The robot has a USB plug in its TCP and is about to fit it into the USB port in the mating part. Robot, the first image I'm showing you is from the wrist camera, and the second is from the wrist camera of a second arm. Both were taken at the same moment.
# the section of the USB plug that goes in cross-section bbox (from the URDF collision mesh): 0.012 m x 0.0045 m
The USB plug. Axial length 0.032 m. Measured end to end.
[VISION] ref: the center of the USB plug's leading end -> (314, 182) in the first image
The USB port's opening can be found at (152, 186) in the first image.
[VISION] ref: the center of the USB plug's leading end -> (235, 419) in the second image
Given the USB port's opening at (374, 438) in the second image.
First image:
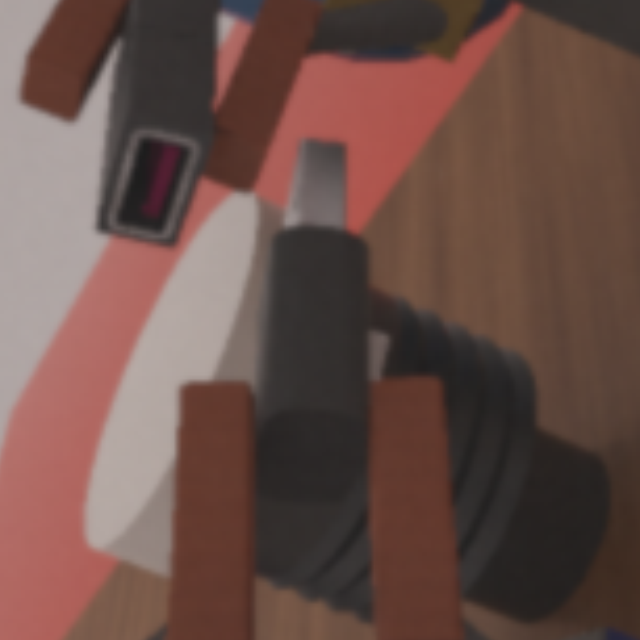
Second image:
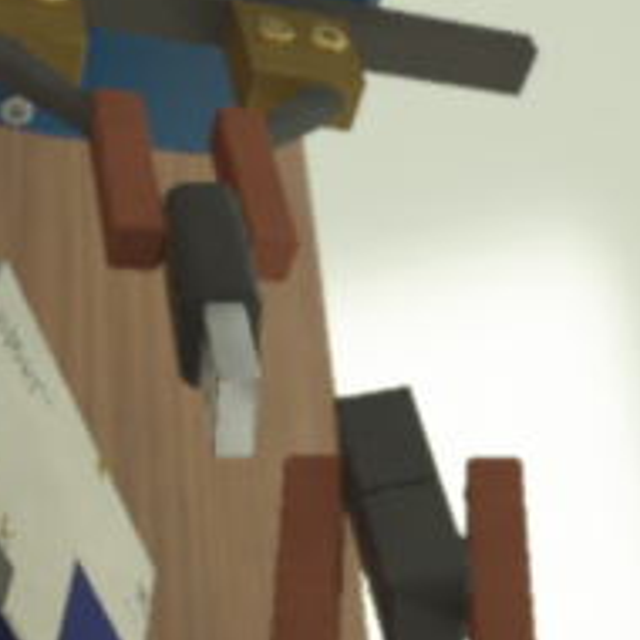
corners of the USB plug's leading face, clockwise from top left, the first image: (299, 135), (347, 140), (328, 226), (284, 222)
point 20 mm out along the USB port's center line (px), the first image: (139, 341)
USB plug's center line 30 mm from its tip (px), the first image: (309, 435)
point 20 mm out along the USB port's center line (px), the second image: (338, 316)
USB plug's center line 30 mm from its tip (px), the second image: (201, 244)
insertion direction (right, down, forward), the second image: [0.23, 0.79, -0.57]
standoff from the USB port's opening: 1.0 mm
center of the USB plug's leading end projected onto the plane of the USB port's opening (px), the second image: (236, 425)
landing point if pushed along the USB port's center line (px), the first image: (314, 175)

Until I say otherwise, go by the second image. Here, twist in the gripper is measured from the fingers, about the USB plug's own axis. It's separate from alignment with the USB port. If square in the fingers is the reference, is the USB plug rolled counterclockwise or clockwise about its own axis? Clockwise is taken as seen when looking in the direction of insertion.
clockwise

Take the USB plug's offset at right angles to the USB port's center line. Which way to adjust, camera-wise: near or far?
Far.

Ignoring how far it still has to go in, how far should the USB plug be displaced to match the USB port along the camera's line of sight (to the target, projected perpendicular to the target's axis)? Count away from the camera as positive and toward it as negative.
+7.6 mm

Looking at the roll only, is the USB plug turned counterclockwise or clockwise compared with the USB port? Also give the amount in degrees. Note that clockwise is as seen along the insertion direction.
counterclockwise, 10.0°

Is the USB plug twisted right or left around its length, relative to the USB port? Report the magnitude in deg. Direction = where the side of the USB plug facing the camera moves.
right, 10.0°

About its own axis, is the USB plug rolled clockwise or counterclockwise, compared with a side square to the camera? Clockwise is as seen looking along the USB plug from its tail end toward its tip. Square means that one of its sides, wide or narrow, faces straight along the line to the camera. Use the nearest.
counterclockwise

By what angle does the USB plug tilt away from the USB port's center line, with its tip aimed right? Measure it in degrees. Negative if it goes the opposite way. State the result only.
-0.3
